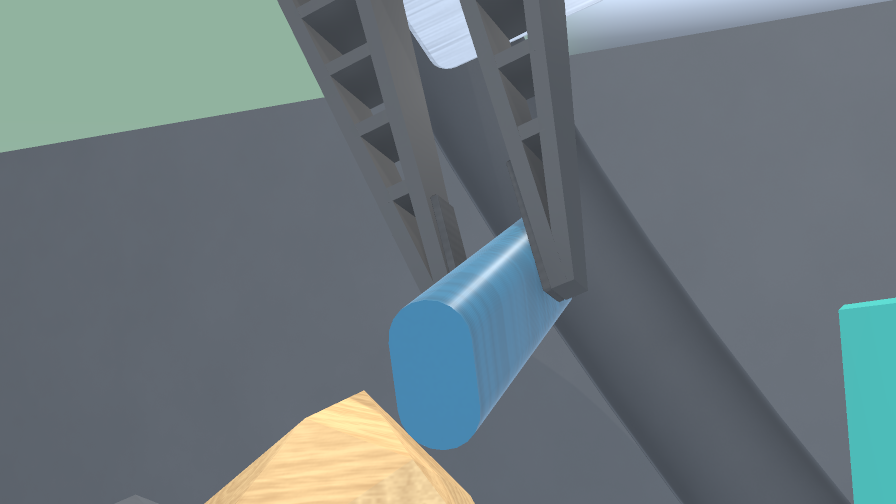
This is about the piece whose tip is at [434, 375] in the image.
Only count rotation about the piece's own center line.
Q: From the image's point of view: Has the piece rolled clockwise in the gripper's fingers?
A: yes

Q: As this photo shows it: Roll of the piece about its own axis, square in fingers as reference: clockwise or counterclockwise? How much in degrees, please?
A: clockwise, 19°

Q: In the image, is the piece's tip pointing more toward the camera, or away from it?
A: toward

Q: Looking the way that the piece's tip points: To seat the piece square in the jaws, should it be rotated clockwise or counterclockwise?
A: clockwise
